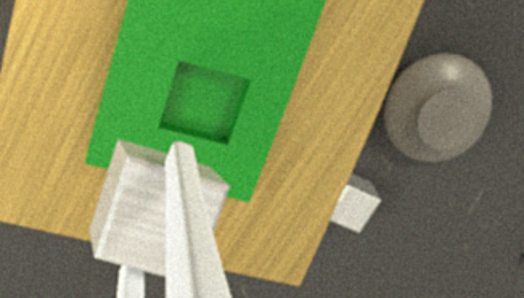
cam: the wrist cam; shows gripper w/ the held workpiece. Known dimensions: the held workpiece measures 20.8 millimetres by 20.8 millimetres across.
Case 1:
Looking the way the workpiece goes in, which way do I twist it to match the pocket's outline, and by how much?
Counterclockwise, 4.0°
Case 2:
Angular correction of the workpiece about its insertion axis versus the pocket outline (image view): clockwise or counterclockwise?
counterclockwise
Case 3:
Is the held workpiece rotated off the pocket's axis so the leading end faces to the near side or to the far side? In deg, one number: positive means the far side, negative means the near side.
14.5
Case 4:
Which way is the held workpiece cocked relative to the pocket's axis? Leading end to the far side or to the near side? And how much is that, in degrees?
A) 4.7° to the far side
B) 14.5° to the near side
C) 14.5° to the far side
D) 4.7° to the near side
C
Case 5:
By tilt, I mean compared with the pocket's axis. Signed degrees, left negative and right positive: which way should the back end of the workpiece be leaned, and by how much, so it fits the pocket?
-8.7°
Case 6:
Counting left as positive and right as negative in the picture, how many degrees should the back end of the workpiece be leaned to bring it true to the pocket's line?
8.7°
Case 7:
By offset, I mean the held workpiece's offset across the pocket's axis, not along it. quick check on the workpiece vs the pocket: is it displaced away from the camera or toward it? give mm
toward the camera, 7 mm
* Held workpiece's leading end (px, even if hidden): (148, 197)
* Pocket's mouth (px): (204, 103)
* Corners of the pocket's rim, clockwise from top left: (178, 60), (251, 79), (228, 145), (158, 127)
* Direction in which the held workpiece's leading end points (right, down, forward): [-0.14, -0.28, 0.95]
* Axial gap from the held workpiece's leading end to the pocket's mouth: 6.3 cm
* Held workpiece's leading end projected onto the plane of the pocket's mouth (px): (145, 89)
